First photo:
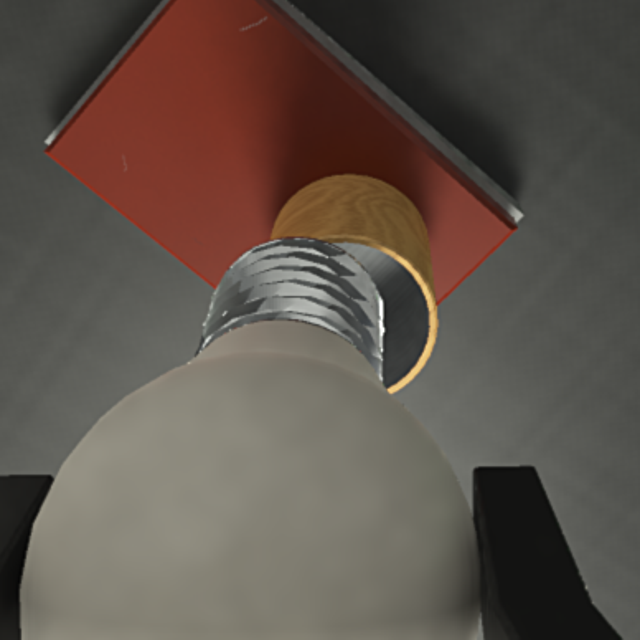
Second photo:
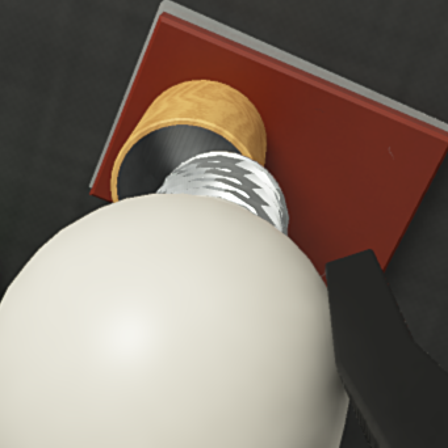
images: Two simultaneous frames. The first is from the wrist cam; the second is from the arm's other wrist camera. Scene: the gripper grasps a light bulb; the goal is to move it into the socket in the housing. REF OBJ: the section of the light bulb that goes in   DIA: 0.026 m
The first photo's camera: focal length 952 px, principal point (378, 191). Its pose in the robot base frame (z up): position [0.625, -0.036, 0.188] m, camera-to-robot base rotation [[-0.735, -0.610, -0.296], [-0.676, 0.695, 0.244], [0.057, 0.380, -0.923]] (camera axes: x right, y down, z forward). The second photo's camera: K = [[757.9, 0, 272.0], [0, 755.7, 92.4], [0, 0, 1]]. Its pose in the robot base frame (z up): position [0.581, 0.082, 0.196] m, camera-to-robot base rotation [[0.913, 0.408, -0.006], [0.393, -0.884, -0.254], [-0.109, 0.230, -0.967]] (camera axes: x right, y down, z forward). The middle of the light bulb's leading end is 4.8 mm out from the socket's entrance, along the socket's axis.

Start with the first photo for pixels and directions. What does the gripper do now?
Swing the light bulb's tail end 3° to the near side, pivoting on its leading end. Move the light bulb 7.2 mm right and 3.8 mm to the far side. Then guide it straight in.

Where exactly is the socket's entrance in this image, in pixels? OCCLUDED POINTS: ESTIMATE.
(343, 323)

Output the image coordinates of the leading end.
(298, 309)

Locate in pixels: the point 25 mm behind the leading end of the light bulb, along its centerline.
(283, 405)

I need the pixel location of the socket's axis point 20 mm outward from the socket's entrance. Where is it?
(337, 389)

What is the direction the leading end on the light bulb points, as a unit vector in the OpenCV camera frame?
[0.00, -0.38, 0.93]

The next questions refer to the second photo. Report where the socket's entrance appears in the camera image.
(185, 190)

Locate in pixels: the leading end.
(222, 211)

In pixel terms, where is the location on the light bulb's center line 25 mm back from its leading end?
(203, 269)

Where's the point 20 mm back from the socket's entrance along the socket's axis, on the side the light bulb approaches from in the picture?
(169, 235)

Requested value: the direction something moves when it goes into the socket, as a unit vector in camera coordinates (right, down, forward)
[0.03, -0.26, 0.96]

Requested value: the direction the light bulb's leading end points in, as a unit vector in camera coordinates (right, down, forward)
[0.06, -0.22, 0.97]

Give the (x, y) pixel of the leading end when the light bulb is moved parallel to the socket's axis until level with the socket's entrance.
(224, 201)

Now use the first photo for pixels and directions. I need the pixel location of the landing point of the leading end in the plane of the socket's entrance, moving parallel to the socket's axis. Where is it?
(301, 295)

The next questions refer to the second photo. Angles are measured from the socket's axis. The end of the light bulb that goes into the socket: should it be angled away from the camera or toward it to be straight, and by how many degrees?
Toward the camera, 2°

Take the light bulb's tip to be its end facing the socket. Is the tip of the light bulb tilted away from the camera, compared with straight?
Yes
